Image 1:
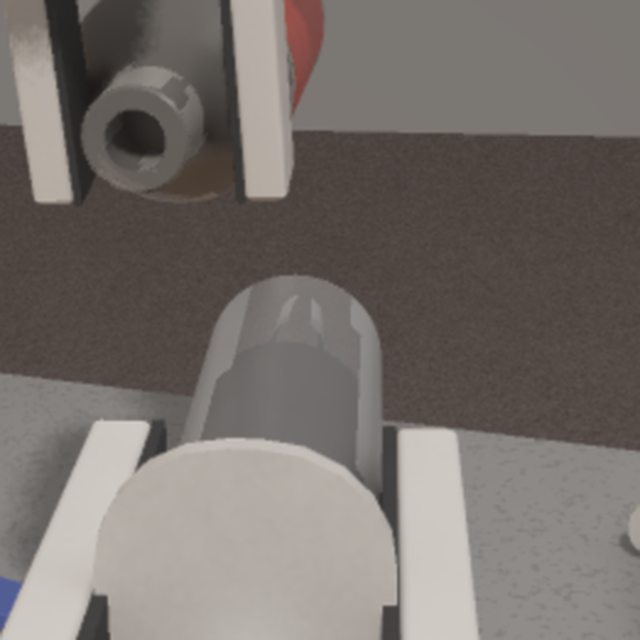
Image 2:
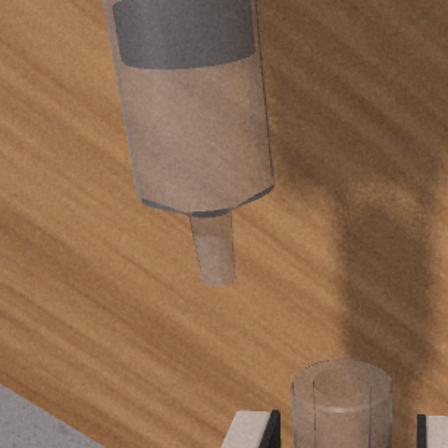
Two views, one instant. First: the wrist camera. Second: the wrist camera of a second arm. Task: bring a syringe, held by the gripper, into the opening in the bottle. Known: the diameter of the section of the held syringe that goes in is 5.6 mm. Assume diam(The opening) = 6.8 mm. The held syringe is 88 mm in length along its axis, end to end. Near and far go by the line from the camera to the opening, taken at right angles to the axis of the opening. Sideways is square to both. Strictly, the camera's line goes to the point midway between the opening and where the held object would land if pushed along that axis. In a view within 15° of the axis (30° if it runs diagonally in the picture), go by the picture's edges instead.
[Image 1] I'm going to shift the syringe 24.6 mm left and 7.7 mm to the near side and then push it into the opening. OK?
Not yet. Swing the syringe's tail end 2.0 degrees left, pivoting on its tip. Then make that move, and slide it straight in.
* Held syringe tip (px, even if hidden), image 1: (301, 314)
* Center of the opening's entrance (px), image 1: (134, 140)
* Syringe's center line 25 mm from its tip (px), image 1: (288, 404)
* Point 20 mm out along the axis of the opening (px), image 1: (95, 188)
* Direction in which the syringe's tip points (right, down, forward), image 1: [0.08, -0.38, 0.92]
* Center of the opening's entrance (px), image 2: (342, 382)
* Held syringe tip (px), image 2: (218, 279)
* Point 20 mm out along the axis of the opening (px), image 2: (339, 221)
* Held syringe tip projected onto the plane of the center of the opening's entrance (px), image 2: (221, 308)
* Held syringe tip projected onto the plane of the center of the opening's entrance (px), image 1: (305, 301)
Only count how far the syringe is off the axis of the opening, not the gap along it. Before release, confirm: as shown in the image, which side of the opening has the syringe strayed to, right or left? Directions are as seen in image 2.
Left
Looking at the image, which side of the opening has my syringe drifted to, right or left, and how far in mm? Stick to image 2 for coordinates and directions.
Left, 14.6 mm
